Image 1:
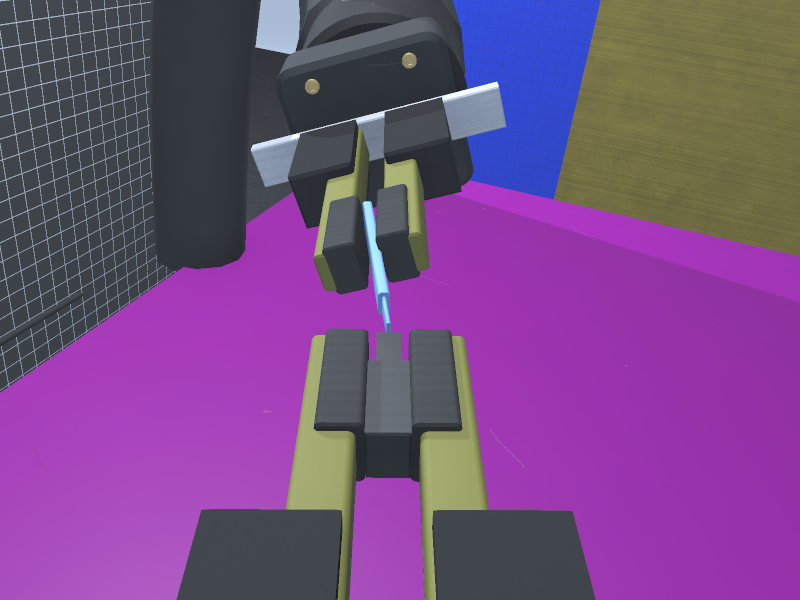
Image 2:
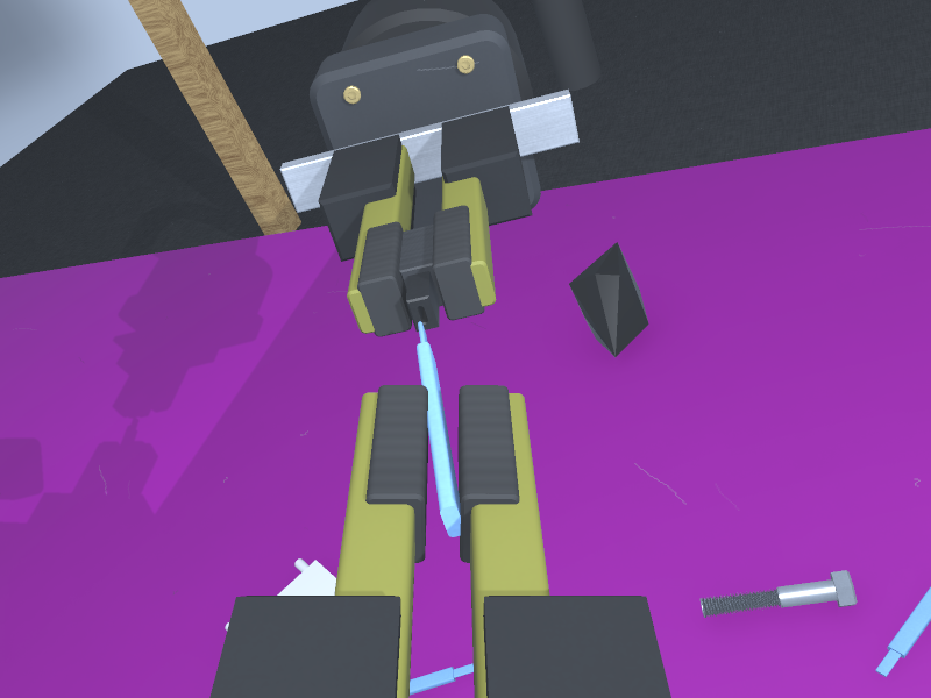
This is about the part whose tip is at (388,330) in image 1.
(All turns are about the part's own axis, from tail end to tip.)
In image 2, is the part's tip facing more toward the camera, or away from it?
Away

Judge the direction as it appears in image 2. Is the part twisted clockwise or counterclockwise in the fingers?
Counterclockwise

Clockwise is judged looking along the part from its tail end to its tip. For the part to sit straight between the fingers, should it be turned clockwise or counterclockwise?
Clockwise

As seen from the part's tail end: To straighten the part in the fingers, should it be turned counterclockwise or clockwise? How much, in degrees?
Clockwise, 16°

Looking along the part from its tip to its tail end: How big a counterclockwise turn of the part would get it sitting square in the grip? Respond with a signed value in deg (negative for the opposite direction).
16
